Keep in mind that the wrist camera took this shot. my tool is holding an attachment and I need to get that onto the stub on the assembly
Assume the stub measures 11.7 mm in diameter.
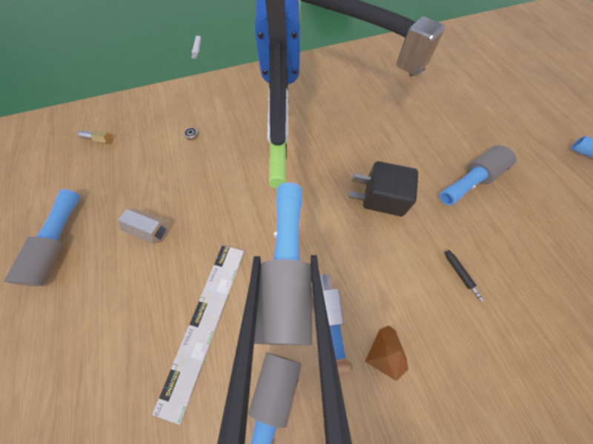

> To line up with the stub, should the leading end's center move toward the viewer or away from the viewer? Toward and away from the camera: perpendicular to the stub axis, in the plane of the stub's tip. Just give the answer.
Toward
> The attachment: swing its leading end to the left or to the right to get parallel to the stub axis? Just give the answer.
Left
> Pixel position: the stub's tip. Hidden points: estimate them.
(277, 183)
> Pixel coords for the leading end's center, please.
(289, 189)
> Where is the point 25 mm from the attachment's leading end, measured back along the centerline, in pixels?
(288, 221)
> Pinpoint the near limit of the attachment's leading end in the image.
(289, 182)
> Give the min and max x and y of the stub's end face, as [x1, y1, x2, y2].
[268, 178, 285, 188]
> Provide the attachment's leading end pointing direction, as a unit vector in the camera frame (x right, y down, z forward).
[0.02, -0.88, 0.47]
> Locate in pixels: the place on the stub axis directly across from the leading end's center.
(277, 185)
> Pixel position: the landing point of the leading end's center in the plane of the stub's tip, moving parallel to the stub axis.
(289, 187)
